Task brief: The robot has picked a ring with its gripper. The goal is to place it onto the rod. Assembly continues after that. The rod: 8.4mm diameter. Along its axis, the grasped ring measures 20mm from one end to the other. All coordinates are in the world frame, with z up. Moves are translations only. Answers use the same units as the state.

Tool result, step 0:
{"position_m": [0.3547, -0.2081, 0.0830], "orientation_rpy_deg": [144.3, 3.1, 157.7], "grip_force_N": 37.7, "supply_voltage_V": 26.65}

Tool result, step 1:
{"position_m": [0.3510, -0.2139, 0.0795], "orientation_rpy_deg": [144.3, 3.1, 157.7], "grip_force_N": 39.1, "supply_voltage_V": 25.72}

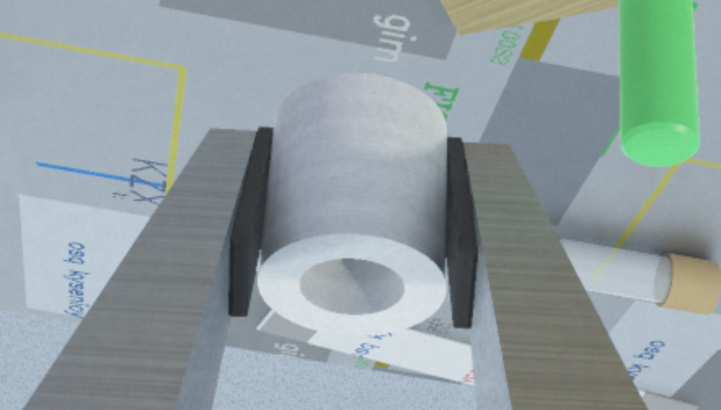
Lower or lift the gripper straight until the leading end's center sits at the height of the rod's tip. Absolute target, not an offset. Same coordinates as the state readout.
[0.3510, -0.2139, 0.0773]
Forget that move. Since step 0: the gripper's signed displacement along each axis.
[-0.0037, -0.0058, -0.0035]
